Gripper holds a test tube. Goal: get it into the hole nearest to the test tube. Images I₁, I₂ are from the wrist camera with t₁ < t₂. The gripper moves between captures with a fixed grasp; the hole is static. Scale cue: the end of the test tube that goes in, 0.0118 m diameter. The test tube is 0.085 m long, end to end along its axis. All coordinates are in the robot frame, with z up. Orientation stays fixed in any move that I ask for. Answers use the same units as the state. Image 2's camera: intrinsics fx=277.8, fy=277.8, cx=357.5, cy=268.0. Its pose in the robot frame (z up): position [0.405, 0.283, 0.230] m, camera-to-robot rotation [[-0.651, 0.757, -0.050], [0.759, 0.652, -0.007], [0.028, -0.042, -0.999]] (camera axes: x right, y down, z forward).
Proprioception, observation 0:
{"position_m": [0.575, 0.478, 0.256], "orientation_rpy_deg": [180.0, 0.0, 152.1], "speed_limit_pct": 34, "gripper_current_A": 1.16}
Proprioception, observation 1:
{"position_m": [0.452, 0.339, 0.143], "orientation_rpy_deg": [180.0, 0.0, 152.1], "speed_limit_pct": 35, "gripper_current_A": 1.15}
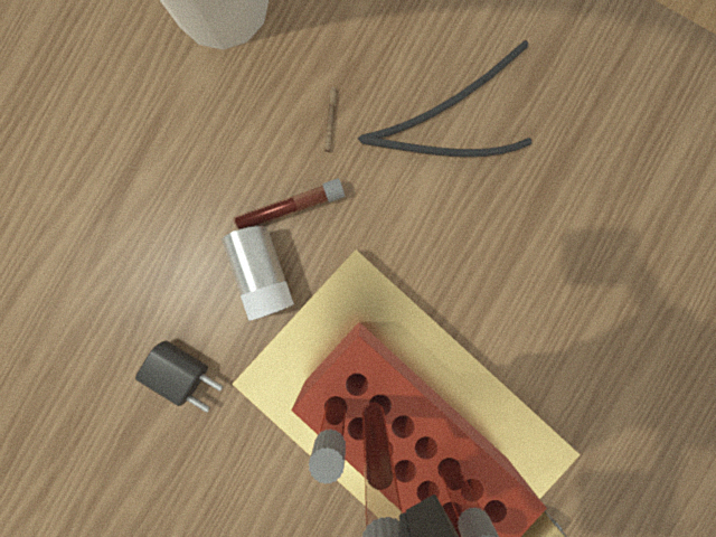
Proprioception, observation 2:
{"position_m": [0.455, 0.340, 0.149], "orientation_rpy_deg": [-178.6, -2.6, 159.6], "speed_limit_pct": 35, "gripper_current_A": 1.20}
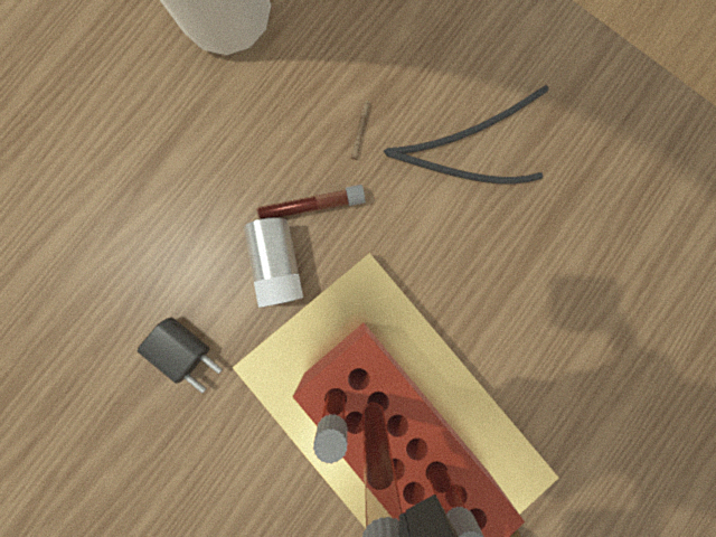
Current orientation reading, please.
[-178.6, -2.6, 159.6]
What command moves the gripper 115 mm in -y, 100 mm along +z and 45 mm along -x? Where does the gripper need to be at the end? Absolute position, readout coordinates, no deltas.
[0.410, 0.225, 0.249]
